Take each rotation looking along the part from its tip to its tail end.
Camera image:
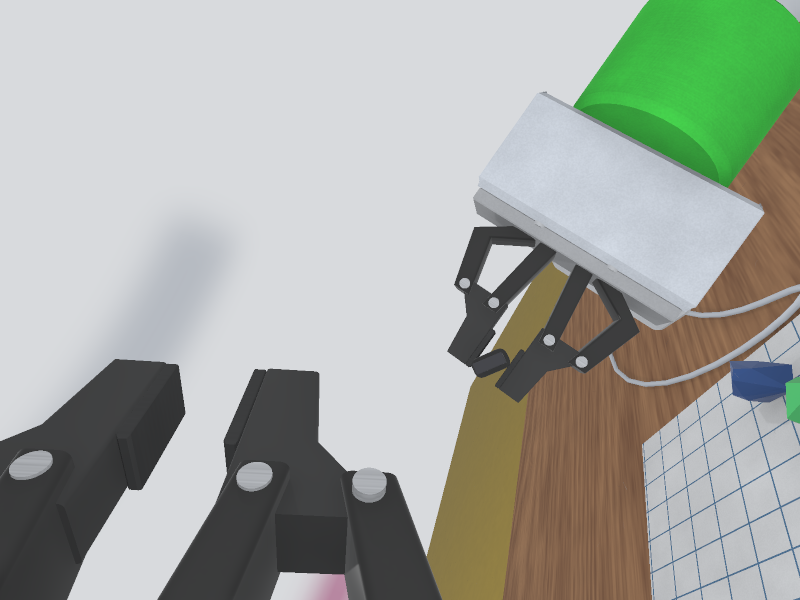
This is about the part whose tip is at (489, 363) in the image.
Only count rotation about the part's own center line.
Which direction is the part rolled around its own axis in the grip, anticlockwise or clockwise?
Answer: Clockwise
